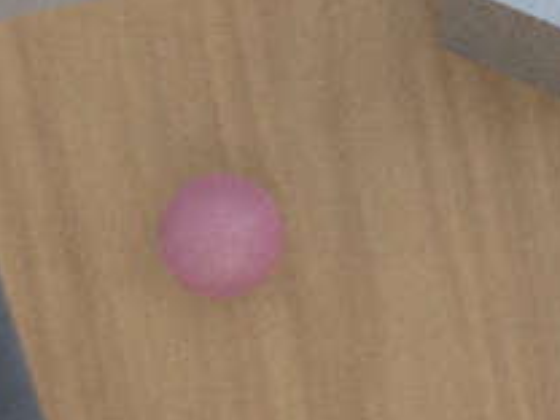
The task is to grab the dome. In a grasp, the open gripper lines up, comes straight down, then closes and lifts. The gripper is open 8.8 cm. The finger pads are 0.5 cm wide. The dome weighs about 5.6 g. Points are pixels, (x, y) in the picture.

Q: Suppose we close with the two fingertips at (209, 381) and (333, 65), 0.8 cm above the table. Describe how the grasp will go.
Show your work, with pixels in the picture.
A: Way in: clear.
The fingers overlap it by 0.6 cm from their tips.
They meet a corner or a slope.
That's too steep for friction to hold.
Answer: It slips out as the fingers close.
